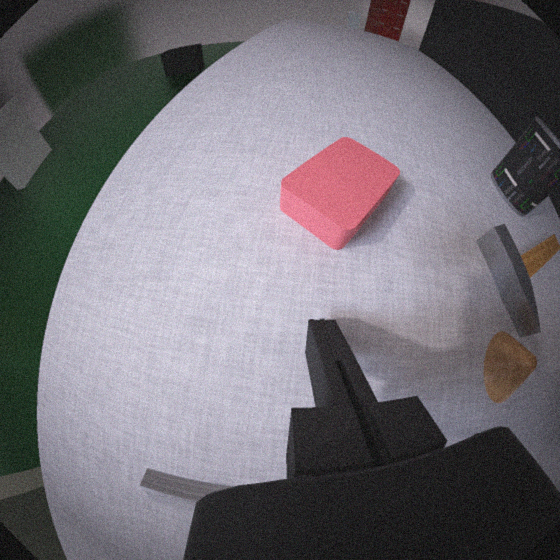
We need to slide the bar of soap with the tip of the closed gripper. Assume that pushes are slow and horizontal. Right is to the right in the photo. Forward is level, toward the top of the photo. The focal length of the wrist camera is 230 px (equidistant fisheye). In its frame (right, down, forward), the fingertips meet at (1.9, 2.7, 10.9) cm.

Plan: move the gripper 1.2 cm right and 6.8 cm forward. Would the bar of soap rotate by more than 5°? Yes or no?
No
